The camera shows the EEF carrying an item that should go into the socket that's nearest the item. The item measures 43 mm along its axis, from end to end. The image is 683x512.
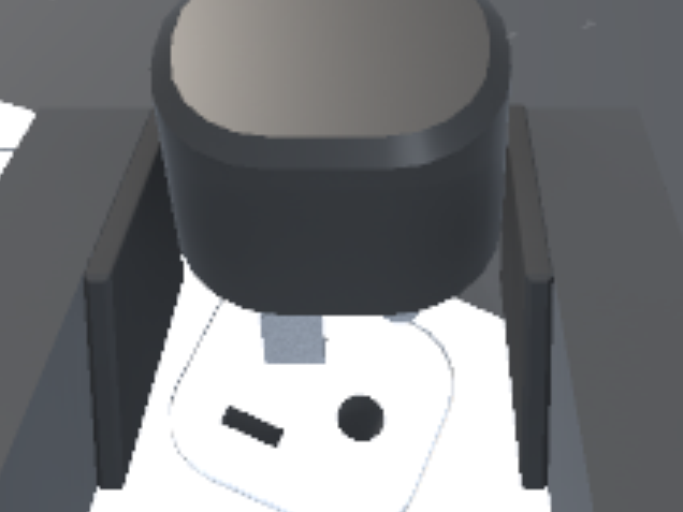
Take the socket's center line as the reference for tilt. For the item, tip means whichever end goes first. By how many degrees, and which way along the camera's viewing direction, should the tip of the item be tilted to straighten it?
4° away from the camera
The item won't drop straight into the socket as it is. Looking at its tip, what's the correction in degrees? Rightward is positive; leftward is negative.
-11°
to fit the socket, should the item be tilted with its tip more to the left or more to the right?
left
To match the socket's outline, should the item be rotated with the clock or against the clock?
with
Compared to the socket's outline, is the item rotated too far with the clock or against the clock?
against
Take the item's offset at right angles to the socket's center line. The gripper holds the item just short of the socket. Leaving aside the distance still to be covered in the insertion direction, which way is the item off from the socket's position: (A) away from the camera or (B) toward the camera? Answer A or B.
A
